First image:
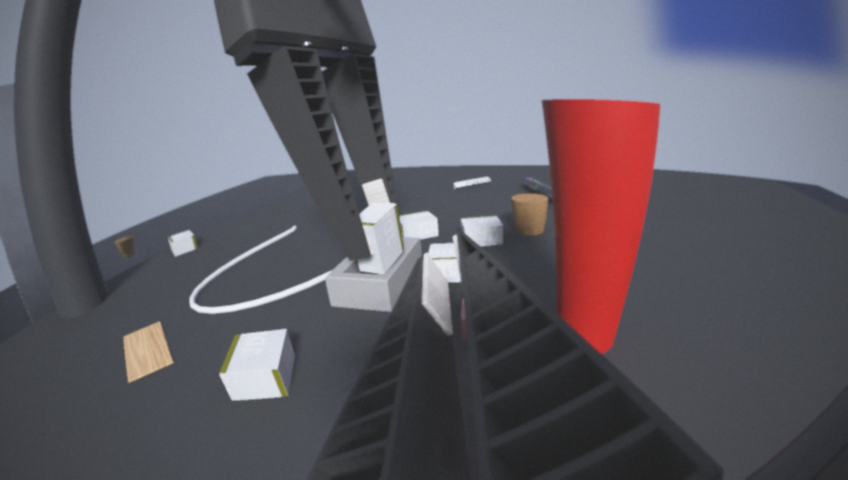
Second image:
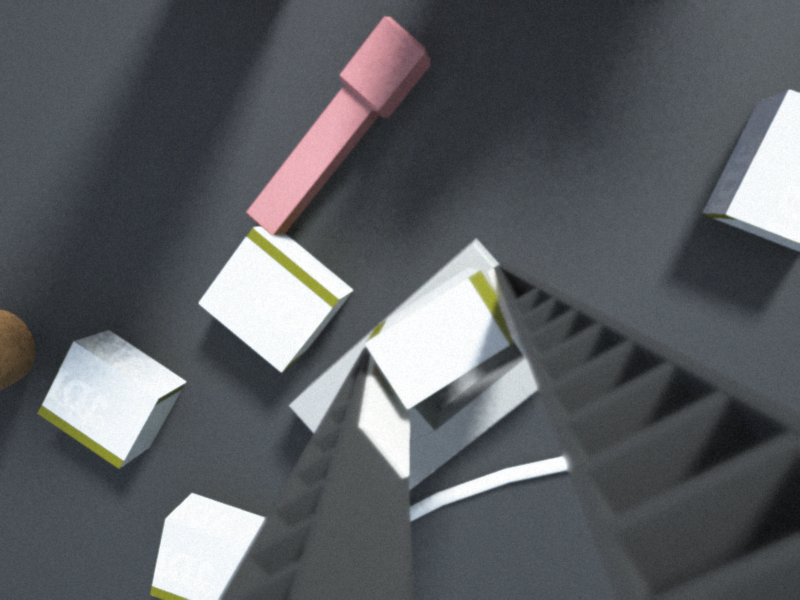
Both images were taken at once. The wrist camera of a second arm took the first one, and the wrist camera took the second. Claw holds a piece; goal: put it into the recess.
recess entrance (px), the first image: x=370, y=261
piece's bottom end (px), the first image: x=383, y=259
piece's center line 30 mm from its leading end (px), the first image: x=373, y=215
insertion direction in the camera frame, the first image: [0.08, 0.94, 0.34]
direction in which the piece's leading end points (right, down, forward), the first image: [0.13, 0.87, 0.48]
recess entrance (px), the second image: x=455, y=359
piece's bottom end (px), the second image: x=438, y=323
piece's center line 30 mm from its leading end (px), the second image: x=443, y=339
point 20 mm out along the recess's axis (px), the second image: x=449, y=381
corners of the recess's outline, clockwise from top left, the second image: x=378, y=367, x=475, y=283, x=535, y=350, x=435, y=431
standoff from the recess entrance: 3.4 mm
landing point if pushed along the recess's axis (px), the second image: x=439, y=321
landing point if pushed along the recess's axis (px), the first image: x=383, y=264

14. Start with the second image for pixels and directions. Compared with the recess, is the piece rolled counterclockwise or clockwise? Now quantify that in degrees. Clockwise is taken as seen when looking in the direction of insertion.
clockwise, 9°

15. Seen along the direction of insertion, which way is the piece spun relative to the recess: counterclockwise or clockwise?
It's spun clockwise.

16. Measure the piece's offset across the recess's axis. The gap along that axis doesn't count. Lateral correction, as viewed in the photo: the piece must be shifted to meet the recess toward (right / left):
Right

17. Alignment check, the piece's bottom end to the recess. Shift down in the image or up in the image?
down

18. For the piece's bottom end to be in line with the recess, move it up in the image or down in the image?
down

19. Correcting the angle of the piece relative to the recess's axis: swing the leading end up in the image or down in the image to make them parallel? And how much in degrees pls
up, 6°

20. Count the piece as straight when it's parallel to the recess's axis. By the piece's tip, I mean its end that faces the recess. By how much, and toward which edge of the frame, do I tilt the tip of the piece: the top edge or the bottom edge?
6° toward the top edge

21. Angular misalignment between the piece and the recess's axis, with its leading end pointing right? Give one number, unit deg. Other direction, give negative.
-7

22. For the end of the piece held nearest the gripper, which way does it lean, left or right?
right
